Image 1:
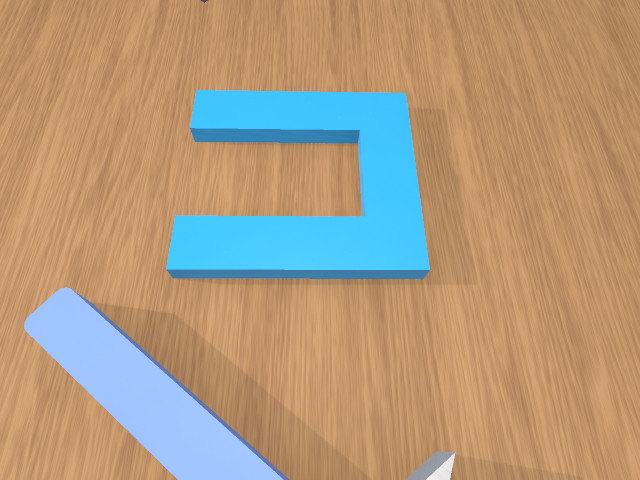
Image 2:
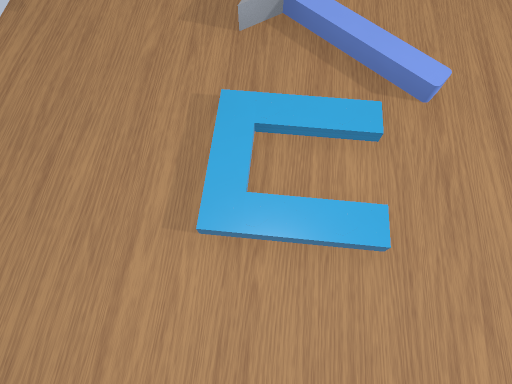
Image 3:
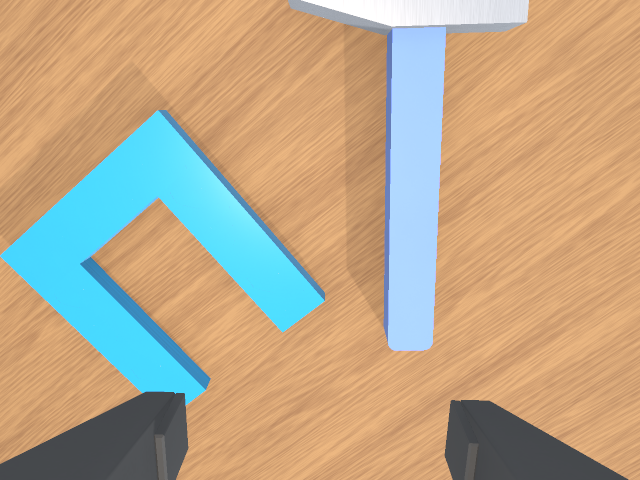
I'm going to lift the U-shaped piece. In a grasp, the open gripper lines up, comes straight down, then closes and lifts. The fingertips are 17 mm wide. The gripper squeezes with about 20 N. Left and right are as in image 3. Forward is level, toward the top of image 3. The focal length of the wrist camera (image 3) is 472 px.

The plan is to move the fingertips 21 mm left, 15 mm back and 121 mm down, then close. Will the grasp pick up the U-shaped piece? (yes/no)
no
